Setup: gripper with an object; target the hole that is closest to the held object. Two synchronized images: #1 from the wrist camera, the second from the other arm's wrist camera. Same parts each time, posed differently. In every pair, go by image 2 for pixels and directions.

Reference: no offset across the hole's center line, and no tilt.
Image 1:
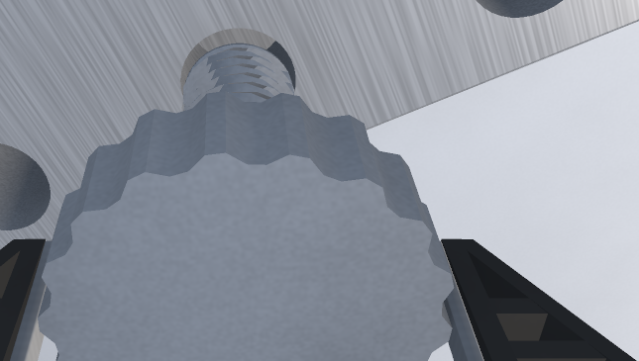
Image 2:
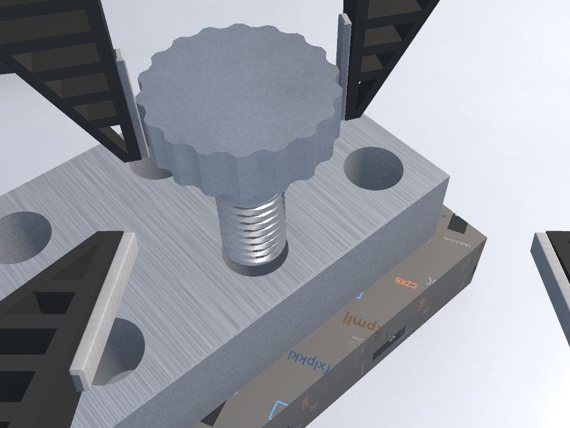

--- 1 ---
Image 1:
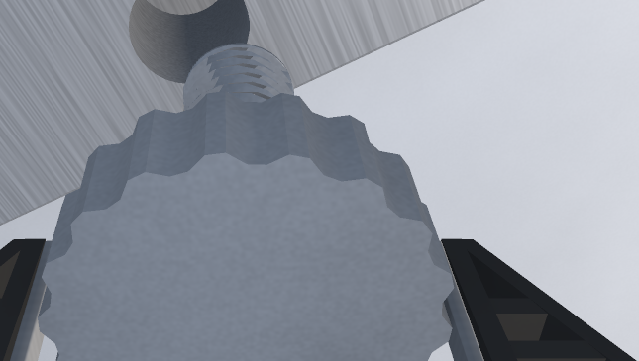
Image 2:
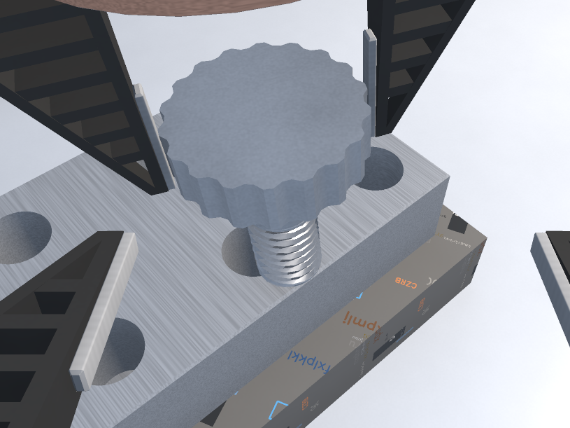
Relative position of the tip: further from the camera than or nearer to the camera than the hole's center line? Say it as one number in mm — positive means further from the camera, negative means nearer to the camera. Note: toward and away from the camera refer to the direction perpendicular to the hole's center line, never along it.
-8.6
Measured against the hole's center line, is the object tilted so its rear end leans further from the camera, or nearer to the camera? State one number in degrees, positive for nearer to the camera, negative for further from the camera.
+1
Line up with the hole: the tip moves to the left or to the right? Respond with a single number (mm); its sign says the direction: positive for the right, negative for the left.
-10.1
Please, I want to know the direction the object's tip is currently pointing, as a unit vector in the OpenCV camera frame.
[0.06, 0.60, 0.80]

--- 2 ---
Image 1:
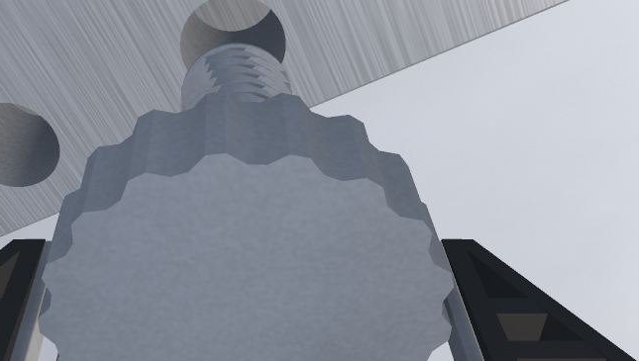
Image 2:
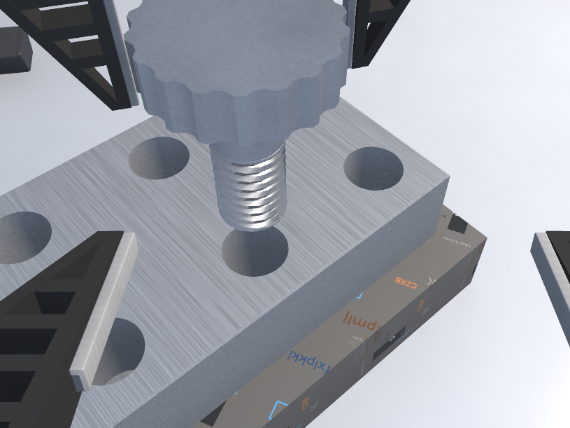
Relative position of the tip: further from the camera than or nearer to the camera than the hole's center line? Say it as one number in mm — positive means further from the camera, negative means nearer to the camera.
0.0
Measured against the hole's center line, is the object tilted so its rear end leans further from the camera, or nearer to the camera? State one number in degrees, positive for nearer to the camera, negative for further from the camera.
0
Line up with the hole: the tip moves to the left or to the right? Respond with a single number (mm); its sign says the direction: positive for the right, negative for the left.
-0.4
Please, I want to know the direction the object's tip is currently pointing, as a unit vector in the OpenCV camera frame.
[-0.03, 0.62, 0.78]

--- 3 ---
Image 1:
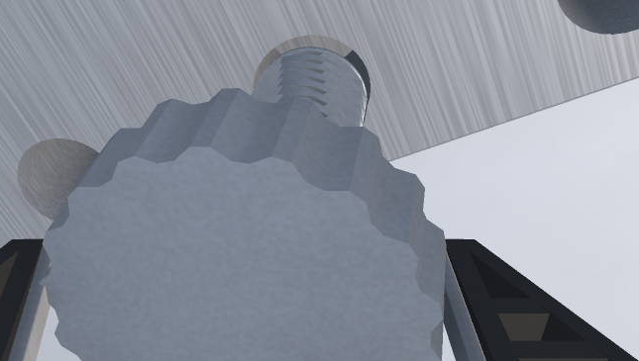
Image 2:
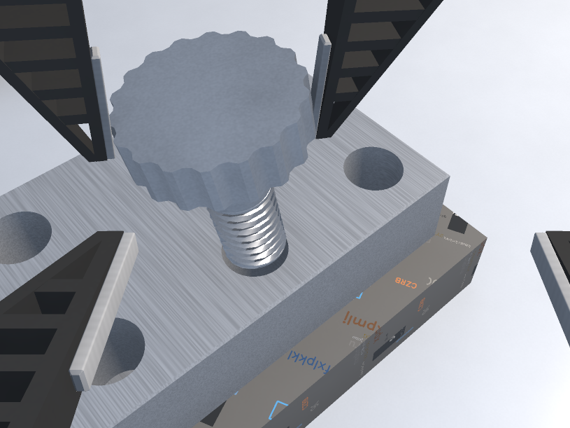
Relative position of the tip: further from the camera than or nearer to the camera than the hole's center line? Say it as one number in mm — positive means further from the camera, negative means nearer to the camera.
+0.1
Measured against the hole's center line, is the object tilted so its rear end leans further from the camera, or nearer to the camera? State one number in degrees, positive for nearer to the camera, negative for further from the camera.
+1
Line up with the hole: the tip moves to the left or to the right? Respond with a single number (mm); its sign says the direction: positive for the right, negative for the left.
-0.3
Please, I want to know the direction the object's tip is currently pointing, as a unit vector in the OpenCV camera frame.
[0.10, 0.59, 0.80]

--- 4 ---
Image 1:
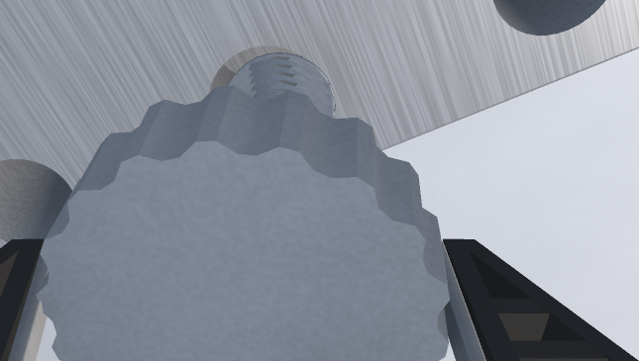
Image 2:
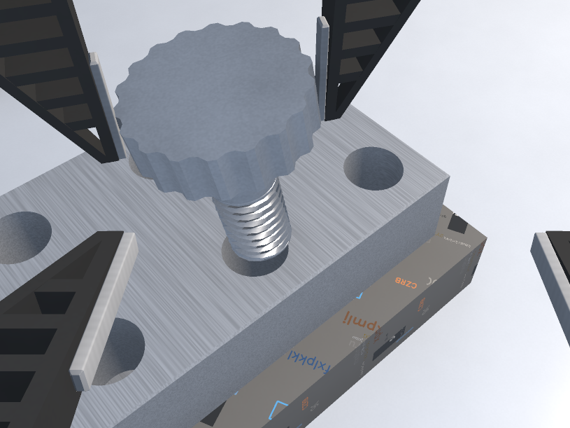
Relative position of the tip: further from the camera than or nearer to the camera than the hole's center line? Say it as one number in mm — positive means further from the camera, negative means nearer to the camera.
+1.7
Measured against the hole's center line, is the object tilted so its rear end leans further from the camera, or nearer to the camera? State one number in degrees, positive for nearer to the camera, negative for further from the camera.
+1
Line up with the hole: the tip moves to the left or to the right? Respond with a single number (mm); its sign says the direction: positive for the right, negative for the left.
-2.1
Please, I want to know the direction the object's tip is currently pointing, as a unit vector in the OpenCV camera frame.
[0.11, 0.59, 0.80]
